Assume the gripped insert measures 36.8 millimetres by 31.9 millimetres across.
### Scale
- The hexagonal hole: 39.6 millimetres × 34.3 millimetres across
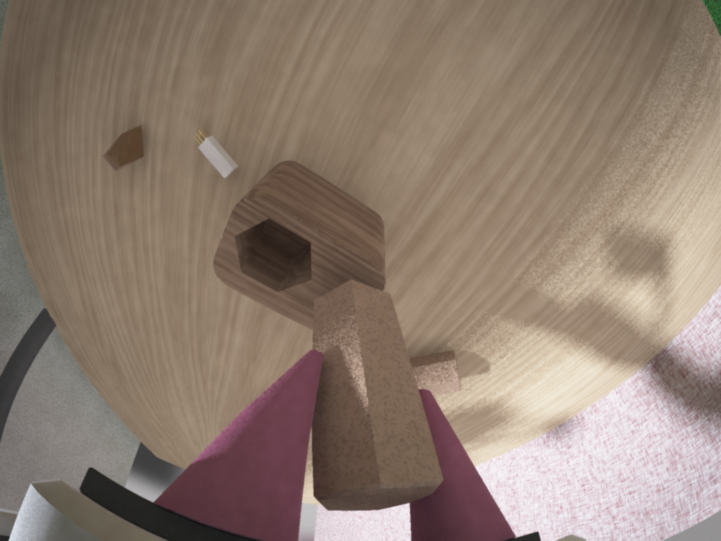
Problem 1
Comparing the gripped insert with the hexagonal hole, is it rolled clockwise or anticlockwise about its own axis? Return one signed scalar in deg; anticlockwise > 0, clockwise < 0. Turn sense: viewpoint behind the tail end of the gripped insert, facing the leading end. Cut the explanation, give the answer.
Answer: 7
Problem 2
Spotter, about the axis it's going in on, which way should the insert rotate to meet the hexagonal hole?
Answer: Clockwise
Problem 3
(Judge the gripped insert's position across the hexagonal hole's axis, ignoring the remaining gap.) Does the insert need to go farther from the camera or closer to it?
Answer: Closer to the camera, by 8.4 mm.
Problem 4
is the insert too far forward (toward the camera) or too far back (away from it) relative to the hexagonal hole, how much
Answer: too far back, 8.4 mm
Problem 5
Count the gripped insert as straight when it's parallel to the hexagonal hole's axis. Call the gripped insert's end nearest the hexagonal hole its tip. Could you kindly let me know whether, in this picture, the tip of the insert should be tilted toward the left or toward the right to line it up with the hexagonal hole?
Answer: The tip should be tilted toward the right.
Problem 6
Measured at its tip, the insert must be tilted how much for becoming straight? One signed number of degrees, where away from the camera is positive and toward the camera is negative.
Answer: -7°
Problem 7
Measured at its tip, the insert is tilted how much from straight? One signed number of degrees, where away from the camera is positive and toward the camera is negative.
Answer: +7°
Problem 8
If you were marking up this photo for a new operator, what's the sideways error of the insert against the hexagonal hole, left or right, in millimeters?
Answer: Right, 40.0 mm
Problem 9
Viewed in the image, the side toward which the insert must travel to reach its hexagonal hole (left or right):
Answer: Left
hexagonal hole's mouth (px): x=273, y=258
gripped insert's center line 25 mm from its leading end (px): x=358, y=356
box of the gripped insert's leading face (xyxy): [317, 281, 387, 338]
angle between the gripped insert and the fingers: 8 deg
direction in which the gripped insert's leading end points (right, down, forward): [-0.12, -0.55, 0.83]
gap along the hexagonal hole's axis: 10.6 mm
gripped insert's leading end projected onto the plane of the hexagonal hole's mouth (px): x=354, y=295
